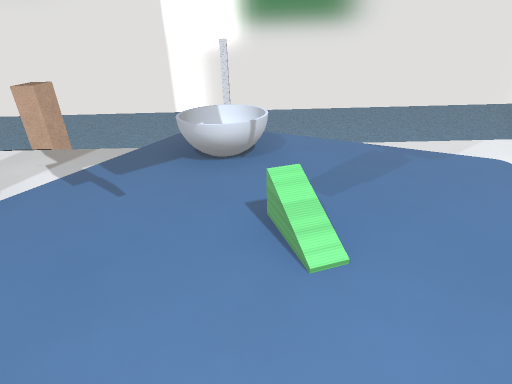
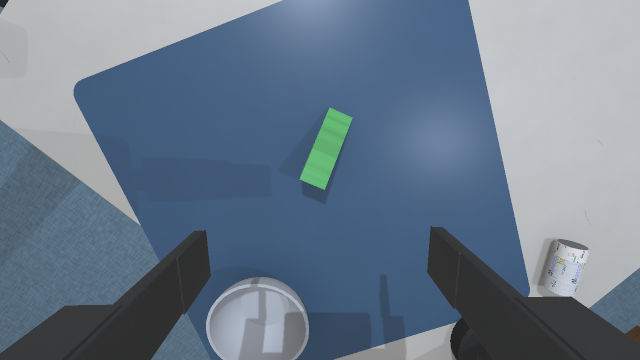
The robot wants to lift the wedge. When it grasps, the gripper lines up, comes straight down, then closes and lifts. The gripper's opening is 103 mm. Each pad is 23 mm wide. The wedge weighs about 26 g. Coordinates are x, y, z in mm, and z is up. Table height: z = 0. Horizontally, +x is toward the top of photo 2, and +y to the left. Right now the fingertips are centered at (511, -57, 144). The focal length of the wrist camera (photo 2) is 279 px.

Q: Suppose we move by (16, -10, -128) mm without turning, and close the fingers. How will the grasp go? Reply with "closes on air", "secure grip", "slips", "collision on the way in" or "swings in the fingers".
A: secure grip

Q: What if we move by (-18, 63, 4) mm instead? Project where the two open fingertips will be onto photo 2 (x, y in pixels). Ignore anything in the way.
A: (72, 292) and (294, 288)

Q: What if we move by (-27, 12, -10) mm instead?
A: (196, 291) and (393, 288)

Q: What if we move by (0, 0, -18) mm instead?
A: (221, 237) and (415, 234)

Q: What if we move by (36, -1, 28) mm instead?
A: (170, 194) and (470, 190)
